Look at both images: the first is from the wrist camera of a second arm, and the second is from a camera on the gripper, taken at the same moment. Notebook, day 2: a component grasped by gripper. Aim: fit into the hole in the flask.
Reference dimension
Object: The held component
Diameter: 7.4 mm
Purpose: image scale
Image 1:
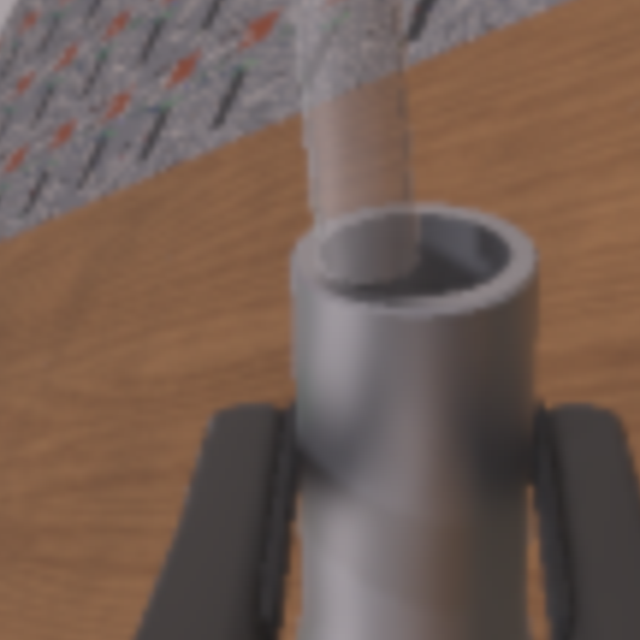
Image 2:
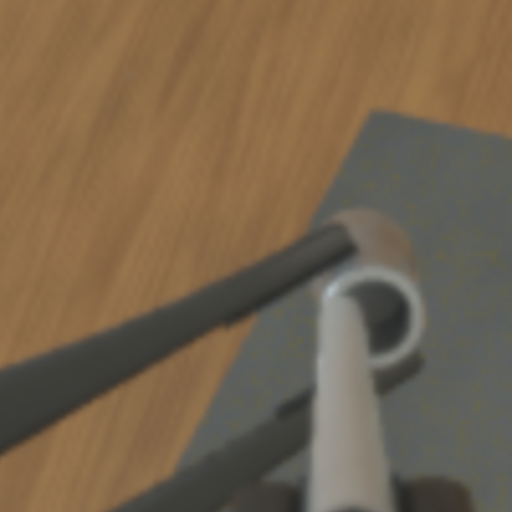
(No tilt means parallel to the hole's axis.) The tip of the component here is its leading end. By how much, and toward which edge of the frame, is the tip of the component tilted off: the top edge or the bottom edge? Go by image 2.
4° toward the bottom edge
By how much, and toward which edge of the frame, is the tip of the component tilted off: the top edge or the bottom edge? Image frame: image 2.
4° toward the bottom edge
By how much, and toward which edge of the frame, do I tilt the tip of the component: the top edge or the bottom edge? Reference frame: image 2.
4° toward the top edge
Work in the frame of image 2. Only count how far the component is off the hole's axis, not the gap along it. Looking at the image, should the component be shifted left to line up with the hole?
No
